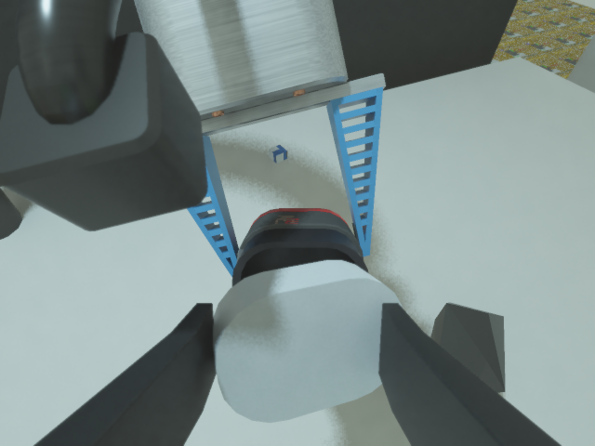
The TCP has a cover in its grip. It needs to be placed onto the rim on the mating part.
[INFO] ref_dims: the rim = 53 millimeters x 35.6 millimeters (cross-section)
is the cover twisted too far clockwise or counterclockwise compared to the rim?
counterclockwise
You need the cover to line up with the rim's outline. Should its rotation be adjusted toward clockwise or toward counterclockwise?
It should be adjusted toward clockwise.
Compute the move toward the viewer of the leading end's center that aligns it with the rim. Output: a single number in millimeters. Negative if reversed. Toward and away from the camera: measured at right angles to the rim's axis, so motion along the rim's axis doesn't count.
3.7
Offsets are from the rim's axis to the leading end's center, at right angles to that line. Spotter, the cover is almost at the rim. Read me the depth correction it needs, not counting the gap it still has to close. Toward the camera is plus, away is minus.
+3.7 mm
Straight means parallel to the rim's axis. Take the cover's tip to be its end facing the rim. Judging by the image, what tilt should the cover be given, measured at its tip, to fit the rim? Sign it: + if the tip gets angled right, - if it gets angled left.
17°
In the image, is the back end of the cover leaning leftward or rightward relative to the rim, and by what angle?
Rightward, 17°
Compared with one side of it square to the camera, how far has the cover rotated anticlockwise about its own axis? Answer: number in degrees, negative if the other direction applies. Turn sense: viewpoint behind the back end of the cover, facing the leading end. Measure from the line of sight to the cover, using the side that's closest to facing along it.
-25
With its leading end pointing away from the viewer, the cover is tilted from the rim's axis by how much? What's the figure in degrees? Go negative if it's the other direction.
1
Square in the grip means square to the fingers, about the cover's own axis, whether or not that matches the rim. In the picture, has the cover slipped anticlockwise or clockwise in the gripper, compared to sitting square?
anticlockwise
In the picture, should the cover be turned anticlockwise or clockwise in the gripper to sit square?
clockwise
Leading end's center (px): (299, 321)
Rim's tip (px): (300, 286)
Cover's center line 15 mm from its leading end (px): (314, 345)
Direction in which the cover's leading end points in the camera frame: [-0.29, -0.19, 0.94]
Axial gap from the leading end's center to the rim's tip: 20.8 mm
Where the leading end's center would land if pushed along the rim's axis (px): (299, 295)
